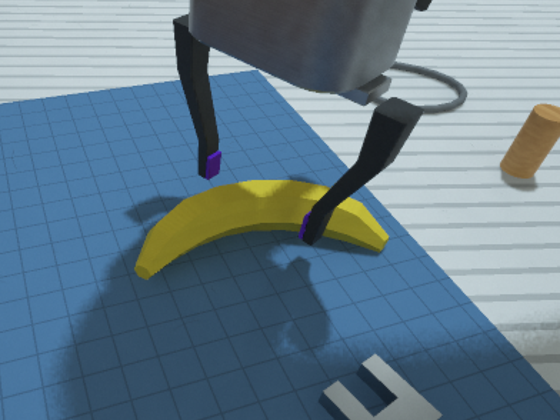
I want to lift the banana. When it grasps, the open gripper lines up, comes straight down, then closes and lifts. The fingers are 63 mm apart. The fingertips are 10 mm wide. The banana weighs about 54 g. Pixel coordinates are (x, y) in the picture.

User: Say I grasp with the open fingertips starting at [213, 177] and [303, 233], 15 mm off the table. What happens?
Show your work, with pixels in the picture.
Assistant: Way in: clear.
The fingers overlap it by 10 mm from their tips.
They meet a corner or a slope.
That's too steep for friction to hold.
Answer: It slips out of the fingers as they lift.
